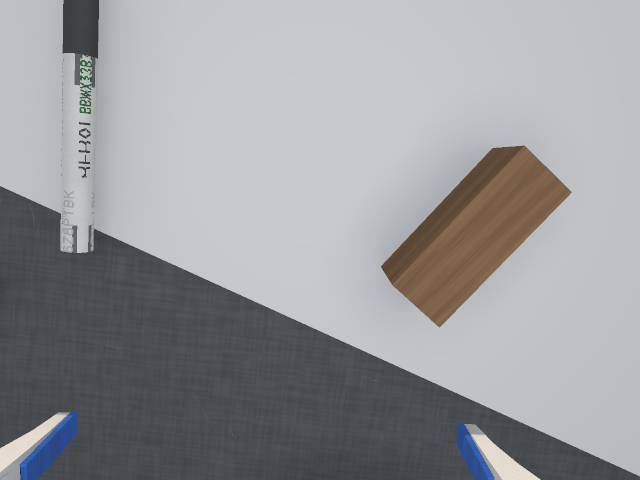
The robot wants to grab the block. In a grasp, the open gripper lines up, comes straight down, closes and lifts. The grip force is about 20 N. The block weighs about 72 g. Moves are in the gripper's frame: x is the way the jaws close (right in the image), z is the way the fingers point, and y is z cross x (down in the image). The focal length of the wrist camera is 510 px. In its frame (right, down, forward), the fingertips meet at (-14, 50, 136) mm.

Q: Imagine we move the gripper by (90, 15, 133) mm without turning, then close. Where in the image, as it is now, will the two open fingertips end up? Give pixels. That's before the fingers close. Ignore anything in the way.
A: (364, 326) and (554, 332)

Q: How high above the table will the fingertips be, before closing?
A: 19 mm

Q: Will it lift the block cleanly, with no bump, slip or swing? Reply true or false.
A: false

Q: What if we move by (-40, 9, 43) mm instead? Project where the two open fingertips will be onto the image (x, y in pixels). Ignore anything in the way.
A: (22, 379) and (309, 387)

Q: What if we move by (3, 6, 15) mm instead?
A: (112, 415) and (451, 425)
